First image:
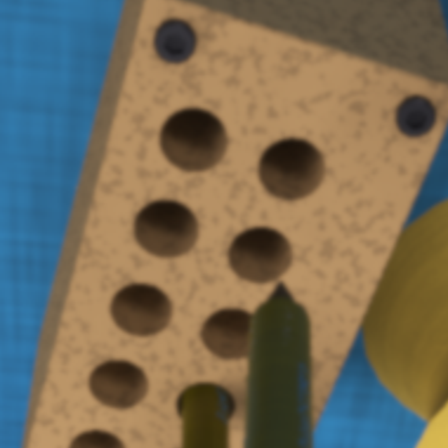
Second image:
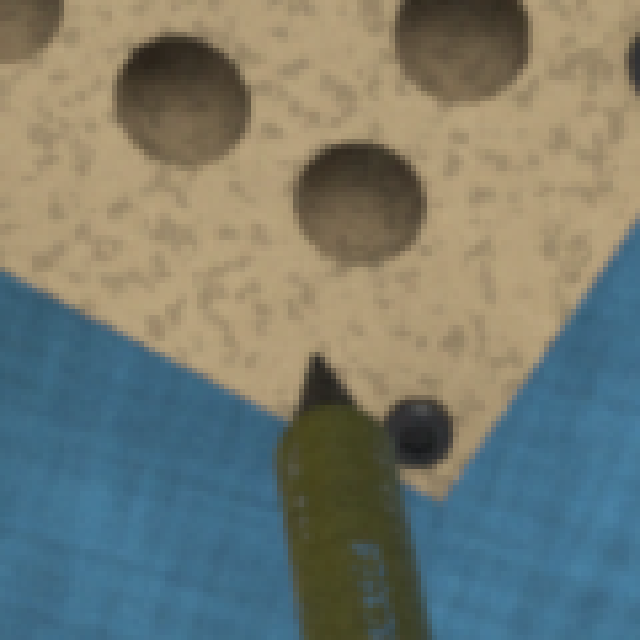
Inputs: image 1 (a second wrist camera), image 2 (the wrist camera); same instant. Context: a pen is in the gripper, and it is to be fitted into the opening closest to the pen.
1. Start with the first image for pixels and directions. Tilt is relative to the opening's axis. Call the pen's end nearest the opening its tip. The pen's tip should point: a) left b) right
a

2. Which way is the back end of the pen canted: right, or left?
It's canted left.

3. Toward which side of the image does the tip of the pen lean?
Right

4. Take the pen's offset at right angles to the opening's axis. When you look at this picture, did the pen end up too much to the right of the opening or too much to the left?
left

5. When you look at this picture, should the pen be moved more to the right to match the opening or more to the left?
right

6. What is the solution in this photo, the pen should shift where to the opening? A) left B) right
B

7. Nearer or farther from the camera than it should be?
farther

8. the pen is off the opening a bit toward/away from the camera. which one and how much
away, 2.5 mm

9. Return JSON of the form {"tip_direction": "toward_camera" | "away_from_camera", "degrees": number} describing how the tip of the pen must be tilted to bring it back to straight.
{"tip_direction": "toward_camera", "degrees": 8}
